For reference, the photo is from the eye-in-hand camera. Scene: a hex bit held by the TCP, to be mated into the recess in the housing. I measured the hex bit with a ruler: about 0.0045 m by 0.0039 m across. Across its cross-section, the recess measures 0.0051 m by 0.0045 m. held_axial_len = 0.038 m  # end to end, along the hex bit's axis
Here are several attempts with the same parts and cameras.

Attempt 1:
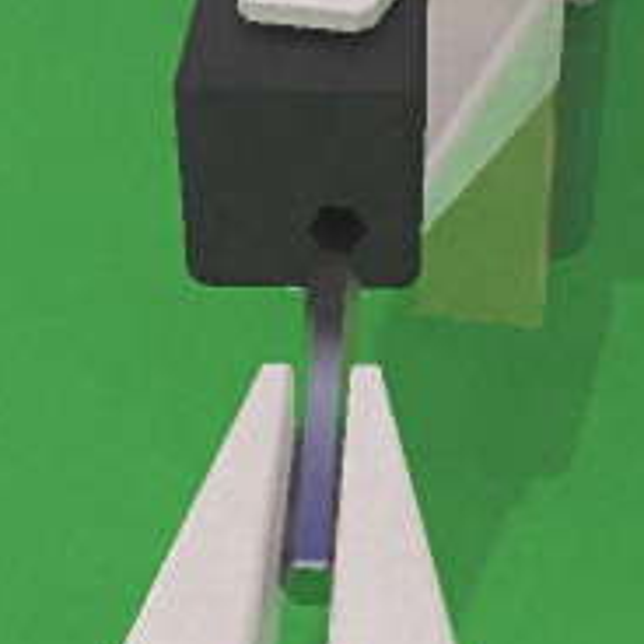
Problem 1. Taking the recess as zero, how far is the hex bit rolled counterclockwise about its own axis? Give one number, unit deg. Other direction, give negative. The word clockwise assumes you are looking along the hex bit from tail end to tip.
0
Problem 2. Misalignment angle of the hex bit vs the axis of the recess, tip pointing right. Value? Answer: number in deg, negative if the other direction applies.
-1
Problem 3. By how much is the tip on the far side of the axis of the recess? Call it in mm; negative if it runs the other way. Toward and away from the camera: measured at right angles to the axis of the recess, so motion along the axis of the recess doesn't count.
1
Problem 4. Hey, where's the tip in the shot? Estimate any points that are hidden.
(334, 283)
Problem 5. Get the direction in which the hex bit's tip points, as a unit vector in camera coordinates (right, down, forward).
[0.00, -0.60, 0.80]

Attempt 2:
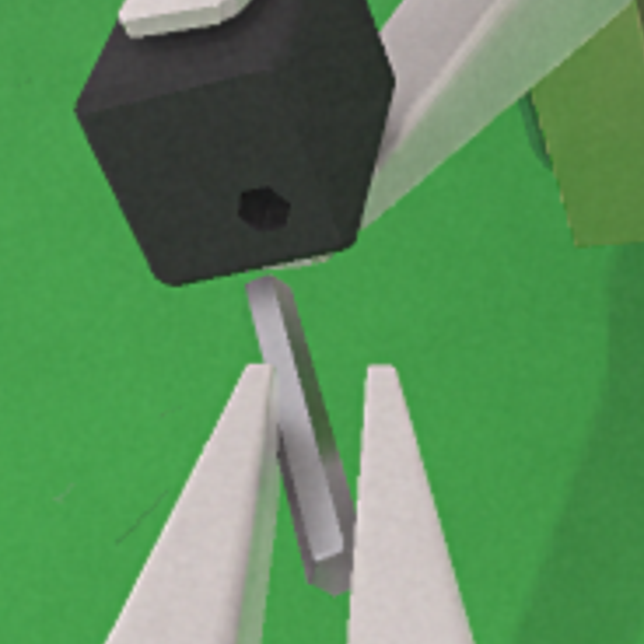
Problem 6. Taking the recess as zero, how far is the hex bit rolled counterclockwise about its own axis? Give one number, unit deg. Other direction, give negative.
1
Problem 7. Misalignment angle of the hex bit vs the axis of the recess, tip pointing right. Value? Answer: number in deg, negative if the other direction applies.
-15
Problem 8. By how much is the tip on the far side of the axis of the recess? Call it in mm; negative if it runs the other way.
-2
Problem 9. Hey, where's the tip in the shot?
(265, 295)
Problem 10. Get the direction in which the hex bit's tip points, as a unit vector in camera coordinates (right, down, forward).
[-0.20, -0.55, 0.81]

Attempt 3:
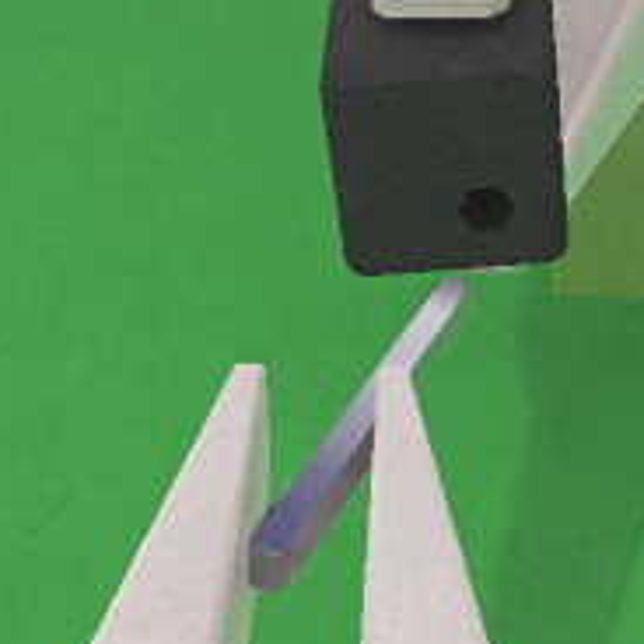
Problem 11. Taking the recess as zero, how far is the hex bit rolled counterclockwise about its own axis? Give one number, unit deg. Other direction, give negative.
-15
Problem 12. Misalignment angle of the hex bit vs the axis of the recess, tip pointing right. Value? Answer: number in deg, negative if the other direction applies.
20
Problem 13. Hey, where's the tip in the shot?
(455, 298)
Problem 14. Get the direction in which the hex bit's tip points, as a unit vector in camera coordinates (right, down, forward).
[0.36, -0.54, 0.76]

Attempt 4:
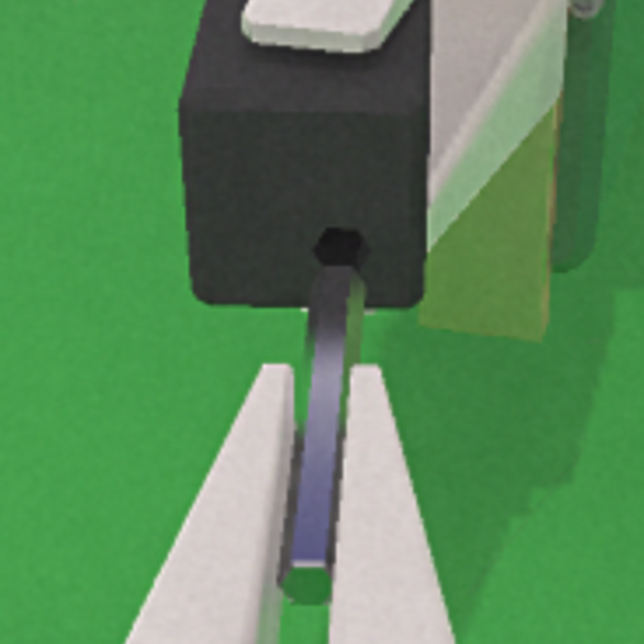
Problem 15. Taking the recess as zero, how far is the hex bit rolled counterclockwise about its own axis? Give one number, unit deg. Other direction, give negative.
0
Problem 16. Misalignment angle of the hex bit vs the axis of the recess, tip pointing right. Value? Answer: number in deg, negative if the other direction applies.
0
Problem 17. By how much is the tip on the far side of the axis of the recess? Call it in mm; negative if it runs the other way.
0
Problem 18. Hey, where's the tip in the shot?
(338, 284)
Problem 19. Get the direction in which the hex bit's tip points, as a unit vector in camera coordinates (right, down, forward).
[0.02, -0.60, 0.80]

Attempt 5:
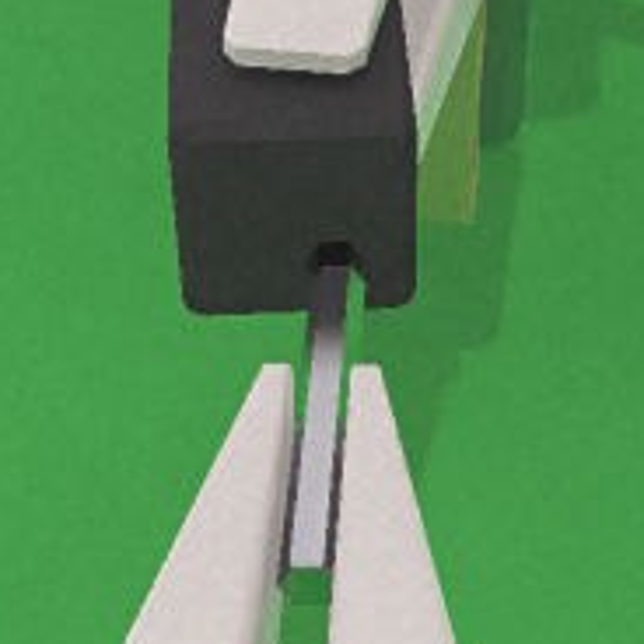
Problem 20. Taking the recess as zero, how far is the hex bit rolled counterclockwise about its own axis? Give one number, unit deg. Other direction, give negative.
2
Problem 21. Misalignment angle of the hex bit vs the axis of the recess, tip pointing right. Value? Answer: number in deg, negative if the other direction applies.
5
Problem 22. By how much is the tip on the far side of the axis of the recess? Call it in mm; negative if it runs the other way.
-2
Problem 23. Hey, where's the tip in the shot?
(338, 284)
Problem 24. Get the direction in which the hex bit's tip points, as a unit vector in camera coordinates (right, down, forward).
[0.02, -0.60, 0.80]

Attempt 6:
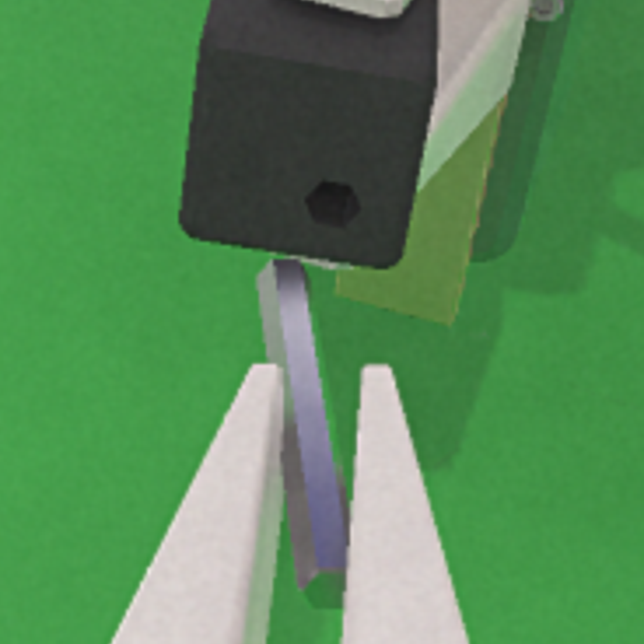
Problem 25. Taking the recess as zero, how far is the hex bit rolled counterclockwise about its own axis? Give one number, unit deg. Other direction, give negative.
1
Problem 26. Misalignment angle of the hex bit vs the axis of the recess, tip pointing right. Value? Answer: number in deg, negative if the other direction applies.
-9
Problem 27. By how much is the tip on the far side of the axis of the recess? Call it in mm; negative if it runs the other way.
0
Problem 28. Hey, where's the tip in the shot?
(283, 276)
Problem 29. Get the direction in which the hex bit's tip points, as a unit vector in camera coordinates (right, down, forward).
[-0.14, -0.62, 0.77]

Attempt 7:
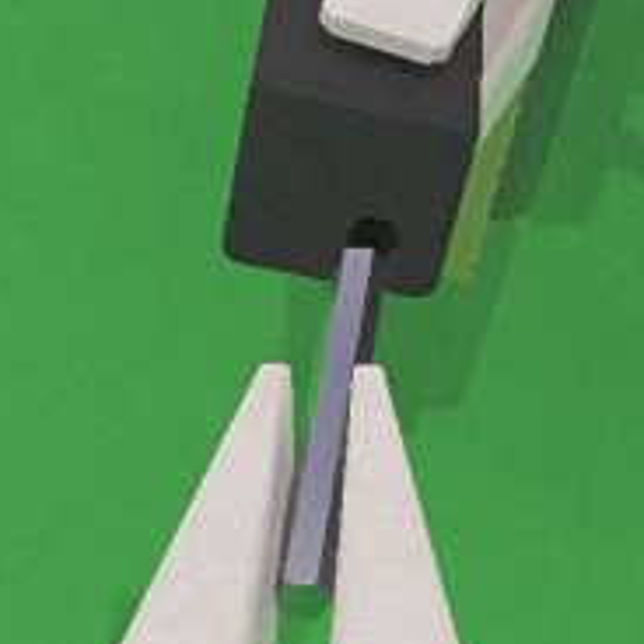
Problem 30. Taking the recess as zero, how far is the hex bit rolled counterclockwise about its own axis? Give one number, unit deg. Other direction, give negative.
12
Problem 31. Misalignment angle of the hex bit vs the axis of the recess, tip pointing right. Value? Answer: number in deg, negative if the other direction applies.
3
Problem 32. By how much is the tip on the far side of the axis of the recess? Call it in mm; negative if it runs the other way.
-8
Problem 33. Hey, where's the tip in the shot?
(359, 266)
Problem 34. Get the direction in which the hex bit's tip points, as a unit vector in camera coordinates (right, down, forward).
[0.08, -0.67, 0.74]

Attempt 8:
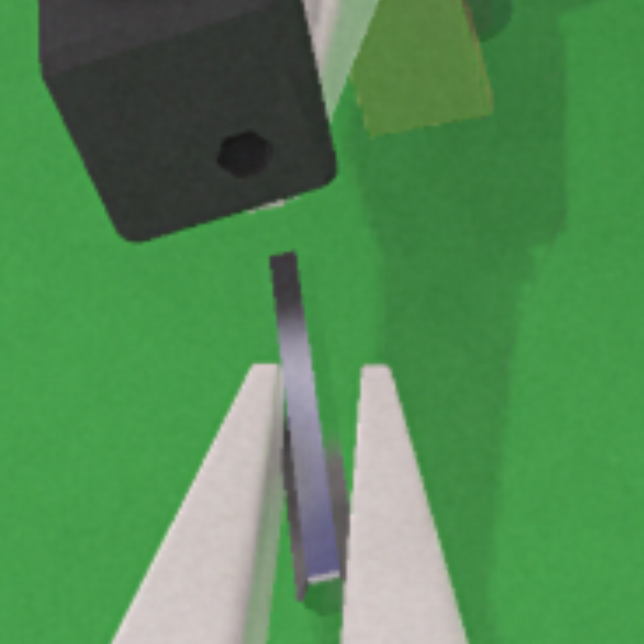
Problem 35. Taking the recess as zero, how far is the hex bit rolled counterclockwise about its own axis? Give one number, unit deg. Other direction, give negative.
-5
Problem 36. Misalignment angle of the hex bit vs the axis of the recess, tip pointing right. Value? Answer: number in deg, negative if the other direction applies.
1
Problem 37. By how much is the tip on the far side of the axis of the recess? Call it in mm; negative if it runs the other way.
4
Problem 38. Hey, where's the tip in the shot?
(287, 269)
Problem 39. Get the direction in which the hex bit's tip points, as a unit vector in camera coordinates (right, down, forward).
[-0.13, -0.65, 0.75]
